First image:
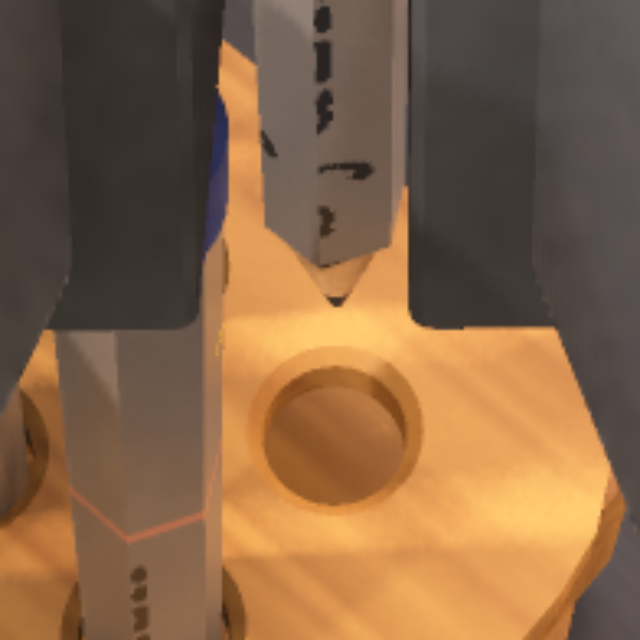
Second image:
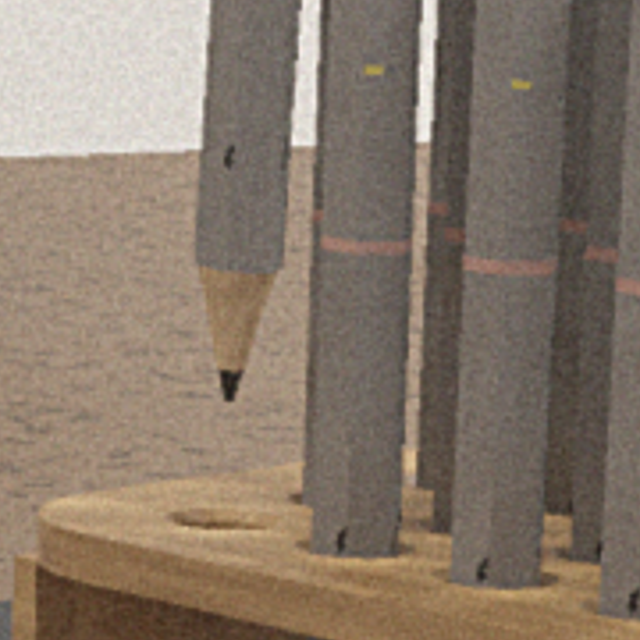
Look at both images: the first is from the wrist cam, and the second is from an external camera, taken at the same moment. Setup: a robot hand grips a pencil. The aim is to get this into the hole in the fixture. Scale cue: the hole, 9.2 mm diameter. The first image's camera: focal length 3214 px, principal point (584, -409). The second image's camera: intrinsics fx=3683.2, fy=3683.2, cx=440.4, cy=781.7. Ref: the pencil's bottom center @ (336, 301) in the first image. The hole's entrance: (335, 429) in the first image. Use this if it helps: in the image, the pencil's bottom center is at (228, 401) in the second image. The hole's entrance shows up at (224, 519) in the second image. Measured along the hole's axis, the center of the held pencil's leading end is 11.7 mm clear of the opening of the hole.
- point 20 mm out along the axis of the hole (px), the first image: (345, 301)
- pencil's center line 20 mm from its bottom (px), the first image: (333, 141)
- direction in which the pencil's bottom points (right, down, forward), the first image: [-0.05, 0.62, 0.78]
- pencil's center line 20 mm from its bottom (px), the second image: (243, 184)
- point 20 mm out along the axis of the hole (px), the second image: (230, 306)
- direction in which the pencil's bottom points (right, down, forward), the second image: [-0.08, 0.95, 0.30]
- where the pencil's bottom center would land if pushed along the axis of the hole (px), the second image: (225, 526)
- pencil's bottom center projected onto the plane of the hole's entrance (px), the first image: (331, 374)
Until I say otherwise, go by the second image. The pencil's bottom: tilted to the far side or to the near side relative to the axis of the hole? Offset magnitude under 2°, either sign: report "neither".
far side
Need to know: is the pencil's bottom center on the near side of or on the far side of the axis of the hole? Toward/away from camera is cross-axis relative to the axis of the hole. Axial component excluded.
near side
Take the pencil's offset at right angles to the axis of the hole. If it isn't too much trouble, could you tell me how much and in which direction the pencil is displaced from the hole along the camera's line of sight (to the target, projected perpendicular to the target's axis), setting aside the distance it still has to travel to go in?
3.6 mm toward the camera
